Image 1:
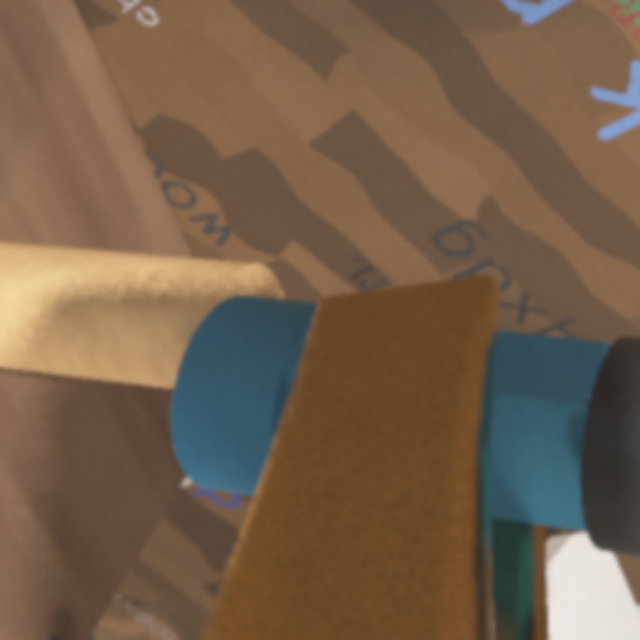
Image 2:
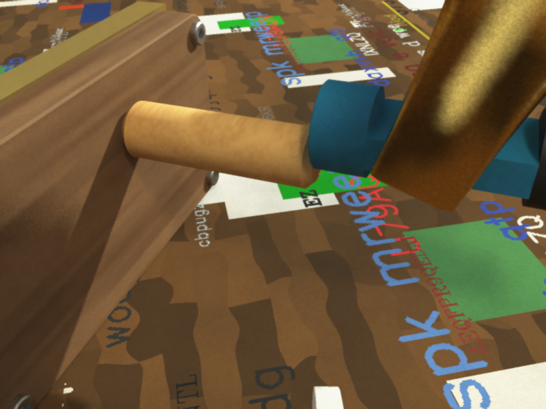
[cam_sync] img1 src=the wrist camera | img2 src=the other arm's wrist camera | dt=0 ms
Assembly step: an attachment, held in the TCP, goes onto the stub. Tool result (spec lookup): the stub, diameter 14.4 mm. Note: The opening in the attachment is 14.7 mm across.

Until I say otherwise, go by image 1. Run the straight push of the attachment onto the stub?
No. Shift the attachment 6.5 mm up in the image and 5.8 mm farther from the camera. Then push it straight on.

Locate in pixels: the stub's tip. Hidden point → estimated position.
(264, 331)

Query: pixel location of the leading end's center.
(226, 390)

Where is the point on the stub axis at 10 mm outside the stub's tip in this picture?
(344, 339)

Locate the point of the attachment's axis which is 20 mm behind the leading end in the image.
(396, 412)

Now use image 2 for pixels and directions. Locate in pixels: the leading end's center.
(321, 124)

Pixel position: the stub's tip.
(318, 159)

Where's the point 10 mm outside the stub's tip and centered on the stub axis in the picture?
(361, 166)

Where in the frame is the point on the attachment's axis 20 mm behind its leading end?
(413, 138)

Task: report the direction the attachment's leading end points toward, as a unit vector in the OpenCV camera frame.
[-0.93, -0.19, 0.31]

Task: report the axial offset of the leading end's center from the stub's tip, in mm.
0.3

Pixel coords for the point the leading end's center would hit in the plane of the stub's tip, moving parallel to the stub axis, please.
(320, 124)

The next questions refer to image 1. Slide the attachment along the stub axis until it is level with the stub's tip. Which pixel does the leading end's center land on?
(224, 389)

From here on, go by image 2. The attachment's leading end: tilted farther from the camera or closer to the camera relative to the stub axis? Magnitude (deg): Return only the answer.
1° farther
